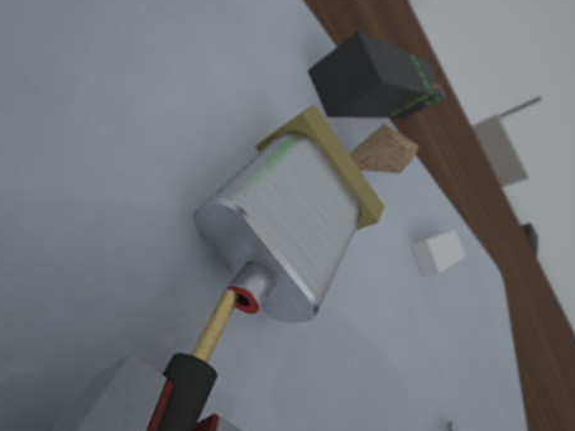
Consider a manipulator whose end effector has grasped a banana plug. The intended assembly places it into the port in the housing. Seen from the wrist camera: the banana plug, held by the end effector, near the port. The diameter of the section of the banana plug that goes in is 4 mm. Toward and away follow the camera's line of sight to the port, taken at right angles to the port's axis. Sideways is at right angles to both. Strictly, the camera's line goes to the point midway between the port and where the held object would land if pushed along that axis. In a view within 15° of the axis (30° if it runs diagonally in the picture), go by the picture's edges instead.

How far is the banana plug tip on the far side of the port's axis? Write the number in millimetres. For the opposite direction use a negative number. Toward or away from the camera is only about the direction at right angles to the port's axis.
-1
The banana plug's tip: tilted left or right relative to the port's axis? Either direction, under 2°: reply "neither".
Left
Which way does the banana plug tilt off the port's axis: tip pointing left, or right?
Left
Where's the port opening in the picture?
(242, 300)
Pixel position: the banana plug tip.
(232, 292)
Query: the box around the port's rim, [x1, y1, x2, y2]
[234, 293, 250, 306]
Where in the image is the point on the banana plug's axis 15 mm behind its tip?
(202, 352)
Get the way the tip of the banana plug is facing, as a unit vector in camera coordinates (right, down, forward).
[0.27, -0.59, 0.76]
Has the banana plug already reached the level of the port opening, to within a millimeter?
Yes
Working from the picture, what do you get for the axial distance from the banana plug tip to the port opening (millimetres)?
0
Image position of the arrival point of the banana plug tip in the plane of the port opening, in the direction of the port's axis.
(233, 291)
